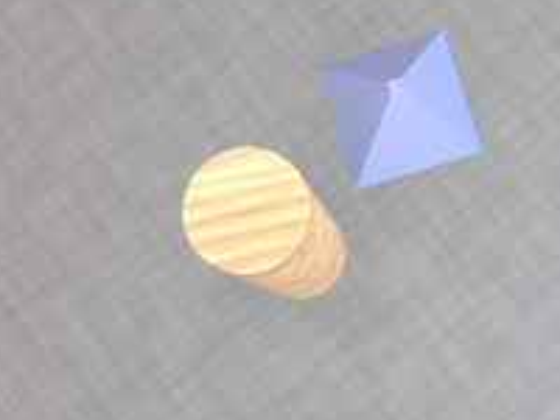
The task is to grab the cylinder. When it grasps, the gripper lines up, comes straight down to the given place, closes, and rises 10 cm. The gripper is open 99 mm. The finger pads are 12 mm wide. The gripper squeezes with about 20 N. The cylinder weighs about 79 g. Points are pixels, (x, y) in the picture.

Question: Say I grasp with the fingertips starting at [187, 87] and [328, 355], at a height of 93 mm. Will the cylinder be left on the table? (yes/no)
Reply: no
